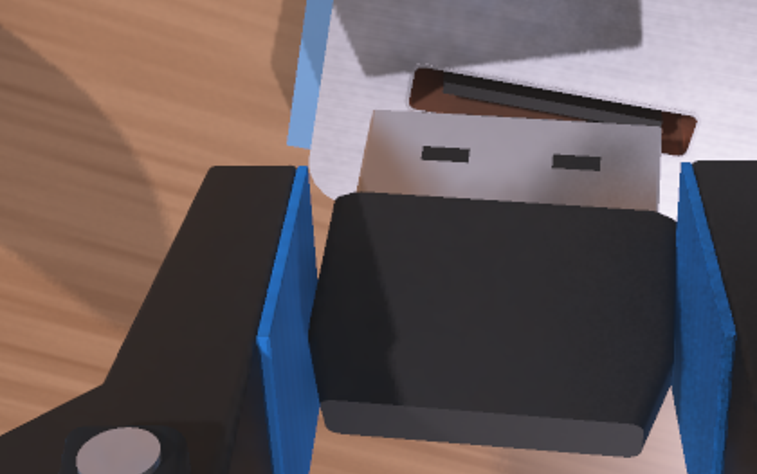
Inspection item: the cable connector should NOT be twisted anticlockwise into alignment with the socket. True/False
True

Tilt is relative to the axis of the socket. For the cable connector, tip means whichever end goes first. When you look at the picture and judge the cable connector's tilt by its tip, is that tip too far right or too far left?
The tip is too far right.

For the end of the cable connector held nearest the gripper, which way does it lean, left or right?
left

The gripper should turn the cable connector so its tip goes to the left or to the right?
So the tip goes to the left.

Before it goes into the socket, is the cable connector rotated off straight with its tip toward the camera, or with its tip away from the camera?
It's rotated with its tip toward the camera.

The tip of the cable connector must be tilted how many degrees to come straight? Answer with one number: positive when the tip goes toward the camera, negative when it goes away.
-16°

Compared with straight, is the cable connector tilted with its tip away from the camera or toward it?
It's tilted with its tip toward the camera.

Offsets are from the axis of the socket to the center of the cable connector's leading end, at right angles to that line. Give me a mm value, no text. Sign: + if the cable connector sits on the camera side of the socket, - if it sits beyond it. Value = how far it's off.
1.0

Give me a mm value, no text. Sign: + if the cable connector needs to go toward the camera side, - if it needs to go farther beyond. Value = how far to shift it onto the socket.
-1.0

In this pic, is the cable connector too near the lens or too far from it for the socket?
Too near

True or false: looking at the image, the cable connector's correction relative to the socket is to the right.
True

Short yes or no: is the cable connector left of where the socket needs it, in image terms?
Yes
